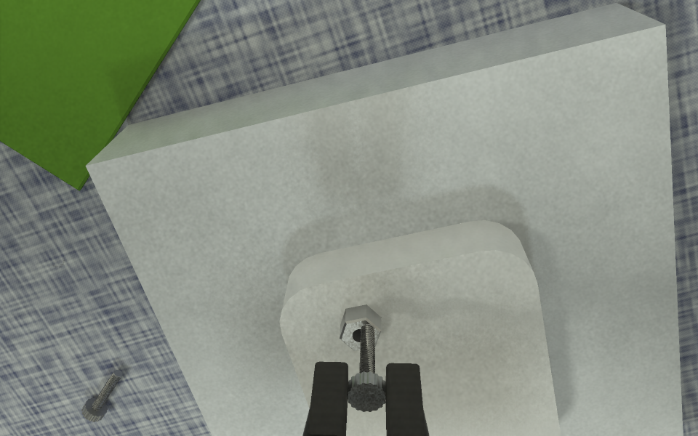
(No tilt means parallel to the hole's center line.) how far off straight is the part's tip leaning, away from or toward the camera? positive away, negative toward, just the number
-3°

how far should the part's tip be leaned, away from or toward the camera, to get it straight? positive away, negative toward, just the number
+3°

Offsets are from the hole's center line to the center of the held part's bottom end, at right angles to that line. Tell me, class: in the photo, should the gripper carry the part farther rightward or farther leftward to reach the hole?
It should carry it farther leftward.

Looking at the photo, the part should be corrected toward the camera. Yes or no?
No
